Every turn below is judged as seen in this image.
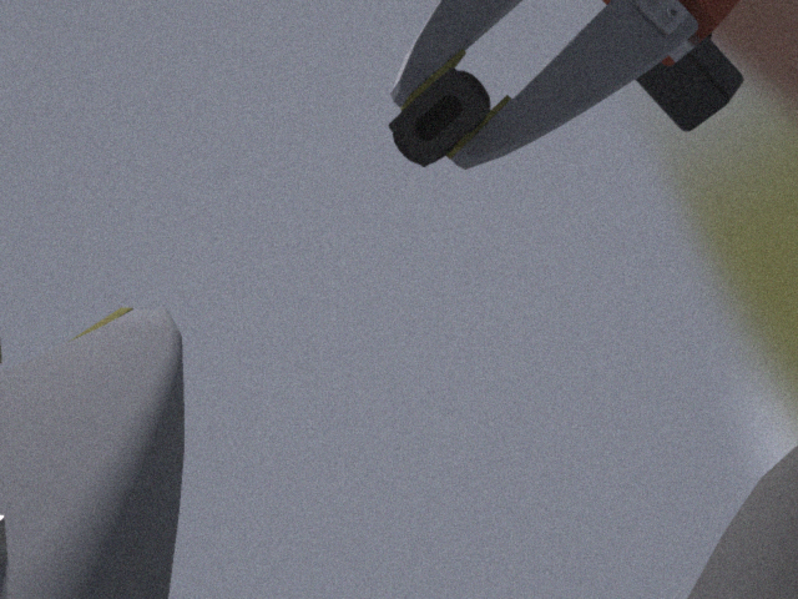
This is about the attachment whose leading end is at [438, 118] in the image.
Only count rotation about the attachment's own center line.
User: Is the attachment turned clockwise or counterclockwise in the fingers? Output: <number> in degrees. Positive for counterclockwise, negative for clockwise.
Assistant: -4
